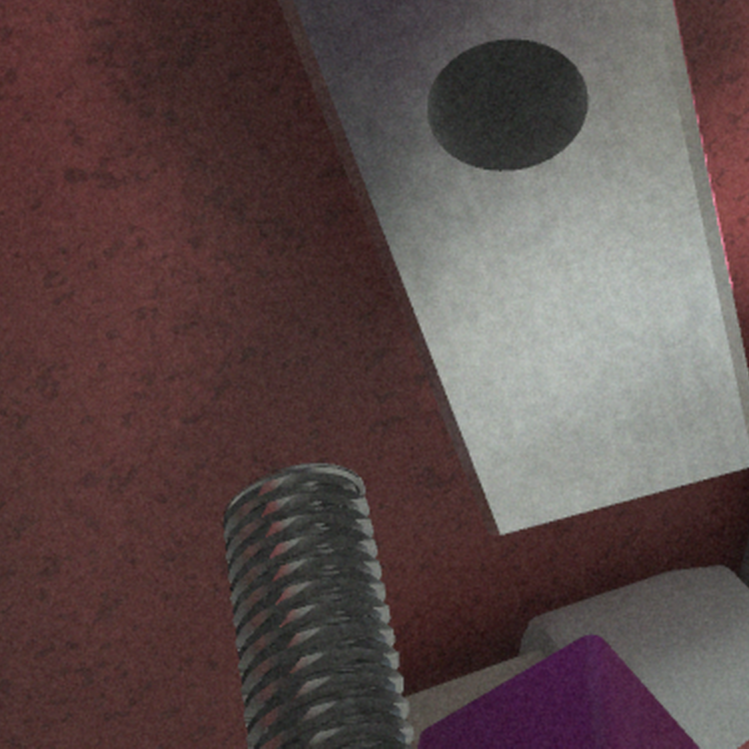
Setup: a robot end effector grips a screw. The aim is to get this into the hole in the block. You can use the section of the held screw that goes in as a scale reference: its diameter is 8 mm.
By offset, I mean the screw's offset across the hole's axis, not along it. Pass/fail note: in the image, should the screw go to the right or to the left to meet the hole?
To the right
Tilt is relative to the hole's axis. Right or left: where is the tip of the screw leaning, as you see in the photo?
left
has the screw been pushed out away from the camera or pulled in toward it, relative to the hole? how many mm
pushed out away from the camera, 21 mm
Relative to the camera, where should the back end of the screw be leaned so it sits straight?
Toward the camera
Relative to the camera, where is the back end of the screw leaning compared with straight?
Away from the camera
